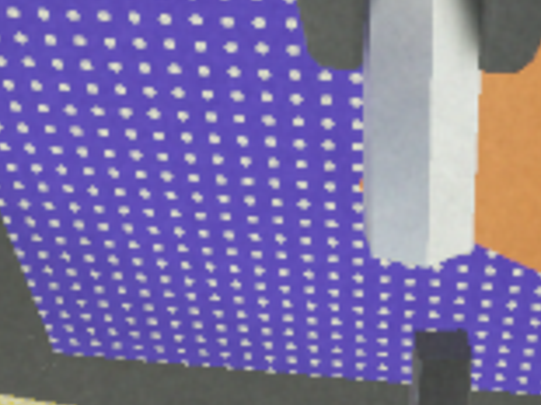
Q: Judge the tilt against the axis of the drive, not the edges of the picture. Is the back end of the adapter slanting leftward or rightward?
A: It slants leftward.

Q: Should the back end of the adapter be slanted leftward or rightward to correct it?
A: It should be slanted rightward.

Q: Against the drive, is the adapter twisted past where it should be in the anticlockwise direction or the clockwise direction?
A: anticlockwise

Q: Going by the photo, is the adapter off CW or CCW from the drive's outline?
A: It's off 5° CCW.

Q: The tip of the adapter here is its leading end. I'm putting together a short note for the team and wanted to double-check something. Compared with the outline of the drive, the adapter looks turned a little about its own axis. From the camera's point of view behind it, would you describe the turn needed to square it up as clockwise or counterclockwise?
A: Clockwise

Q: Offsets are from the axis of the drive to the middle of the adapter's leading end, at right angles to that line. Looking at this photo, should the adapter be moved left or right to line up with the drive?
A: It should be moved right.

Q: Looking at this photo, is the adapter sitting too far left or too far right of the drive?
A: It's sitting too far left.

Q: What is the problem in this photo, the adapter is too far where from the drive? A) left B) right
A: A

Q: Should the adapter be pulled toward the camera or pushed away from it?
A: pulled

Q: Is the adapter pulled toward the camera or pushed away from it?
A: pushed
